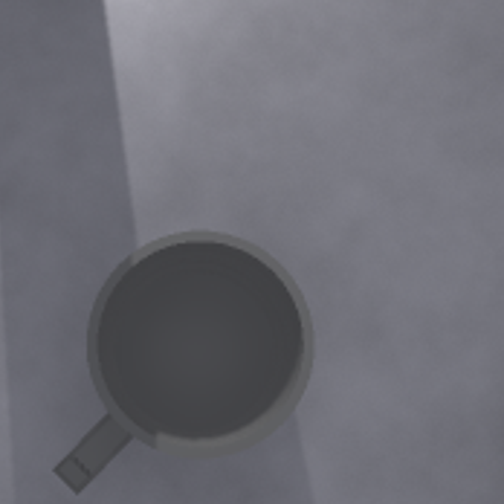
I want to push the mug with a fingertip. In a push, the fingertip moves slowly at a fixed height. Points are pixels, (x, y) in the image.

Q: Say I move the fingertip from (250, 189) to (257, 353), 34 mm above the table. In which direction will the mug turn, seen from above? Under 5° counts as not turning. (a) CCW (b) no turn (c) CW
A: c
